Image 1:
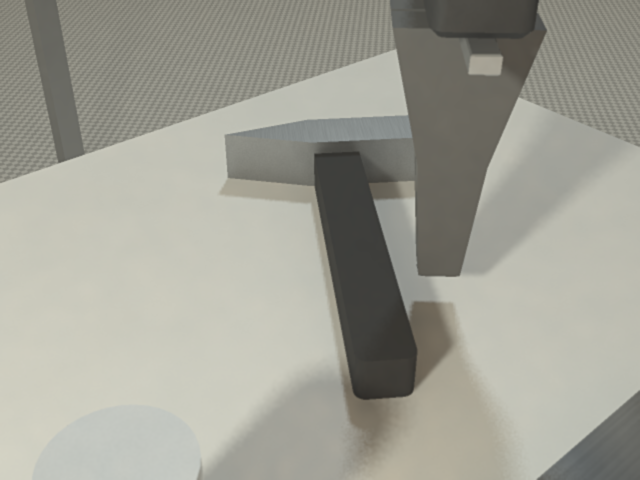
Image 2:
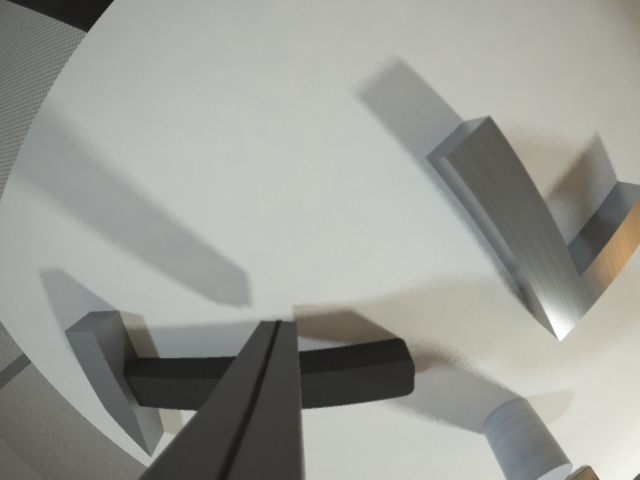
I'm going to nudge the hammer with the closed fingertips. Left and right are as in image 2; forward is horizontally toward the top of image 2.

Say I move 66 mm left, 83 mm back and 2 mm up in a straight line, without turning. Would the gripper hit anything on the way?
Yes.
